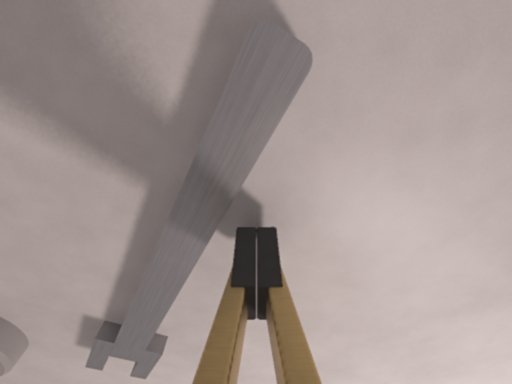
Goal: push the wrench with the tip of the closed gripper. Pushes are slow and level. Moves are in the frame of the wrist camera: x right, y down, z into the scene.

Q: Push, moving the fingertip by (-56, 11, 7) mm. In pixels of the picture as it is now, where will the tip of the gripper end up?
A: (162, 259)

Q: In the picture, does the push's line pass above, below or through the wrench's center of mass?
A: Above it

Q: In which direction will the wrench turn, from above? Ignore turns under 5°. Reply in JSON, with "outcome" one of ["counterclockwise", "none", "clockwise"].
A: {"outcome": "counterclockwise"}
